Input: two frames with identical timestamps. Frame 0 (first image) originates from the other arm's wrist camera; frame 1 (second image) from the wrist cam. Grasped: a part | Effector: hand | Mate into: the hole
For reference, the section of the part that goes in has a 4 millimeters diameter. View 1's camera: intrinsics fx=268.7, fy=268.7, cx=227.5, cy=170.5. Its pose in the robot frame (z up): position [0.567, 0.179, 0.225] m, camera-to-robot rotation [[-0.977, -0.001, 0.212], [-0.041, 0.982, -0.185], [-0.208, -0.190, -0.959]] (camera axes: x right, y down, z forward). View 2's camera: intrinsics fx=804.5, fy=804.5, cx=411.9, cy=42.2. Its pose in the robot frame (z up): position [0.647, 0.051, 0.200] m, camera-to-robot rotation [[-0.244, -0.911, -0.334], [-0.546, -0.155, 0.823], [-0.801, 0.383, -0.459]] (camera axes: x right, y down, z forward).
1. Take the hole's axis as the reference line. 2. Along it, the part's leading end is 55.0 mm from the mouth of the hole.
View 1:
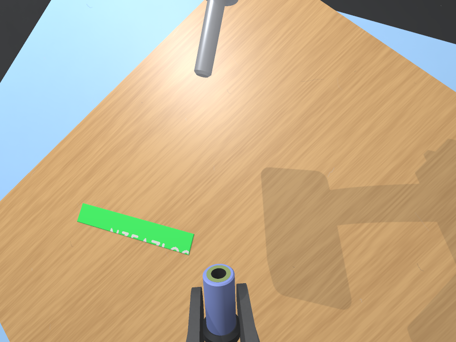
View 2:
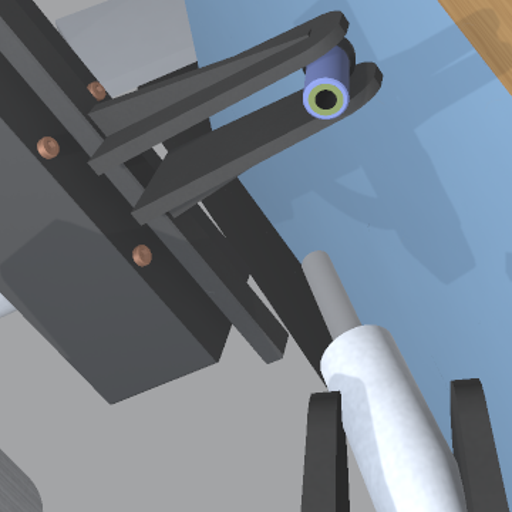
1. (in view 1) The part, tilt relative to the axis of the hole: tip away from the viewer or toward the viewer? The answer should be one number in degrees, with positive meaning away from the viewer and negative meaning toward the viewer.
-14
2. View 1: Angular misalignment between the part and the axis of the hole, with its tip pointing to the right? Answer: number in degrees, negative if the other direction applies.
-15
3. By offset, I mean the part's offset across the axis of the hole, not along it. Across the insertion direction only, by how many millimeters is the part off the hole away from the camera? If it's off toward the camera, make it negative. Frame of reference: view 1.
+0.6 mm
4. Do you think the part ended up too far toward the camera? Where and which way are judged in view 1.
No
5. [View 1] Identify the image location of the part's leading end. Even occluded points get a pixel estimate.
[202, 75]
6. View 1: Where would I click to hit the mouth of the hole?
[218, 273]
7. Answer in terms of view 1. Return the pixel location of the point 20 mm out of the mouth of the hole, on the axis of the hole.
[215, 213]
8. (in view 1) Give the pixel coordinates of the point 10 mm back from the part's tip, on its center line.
[210, 30]
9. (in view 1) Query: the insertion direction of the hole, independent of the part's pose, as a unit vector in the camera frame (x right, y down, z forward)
[0.03, 0.94, 0.34]
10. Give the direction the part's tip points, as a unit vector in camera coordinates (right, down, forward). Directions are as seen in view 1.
[-0.20, 0.98, 0.08]
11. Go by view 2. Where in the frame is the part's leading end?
[314, 259]
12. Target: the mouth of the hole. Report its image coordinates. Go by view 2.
[325, 99]
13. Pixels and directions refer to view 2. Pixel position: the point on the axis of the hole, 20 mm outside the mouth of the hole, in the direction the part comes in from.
[322, 147]
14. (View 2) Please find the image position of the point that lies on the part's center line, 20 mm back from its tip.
[363, 367]
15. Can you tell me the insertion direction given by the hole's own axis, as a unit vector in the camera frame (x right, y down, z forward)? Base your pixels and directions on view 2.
[-0.07, -0.36, 0.93]
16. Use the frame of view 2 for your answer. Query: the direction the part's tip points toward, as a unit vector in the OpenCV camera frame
[-0.39, -0.43, 0.81]
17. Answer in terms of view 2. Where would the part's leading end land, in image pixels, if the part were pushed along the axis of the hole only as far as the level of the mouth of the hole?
[325, 93]
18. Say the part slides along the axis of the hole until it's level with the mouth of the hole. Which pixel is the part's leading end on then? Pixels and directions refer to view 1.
[214, 272]
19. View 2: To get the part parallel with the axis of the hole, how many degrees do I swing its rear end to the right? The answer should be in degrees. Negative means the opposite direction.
-19
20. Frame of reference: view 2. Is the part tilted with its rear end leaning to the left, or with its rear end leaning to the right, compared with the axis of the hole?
right
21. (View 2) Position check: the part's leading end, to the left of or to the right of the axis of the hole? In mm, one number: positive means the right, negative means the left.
-0.2
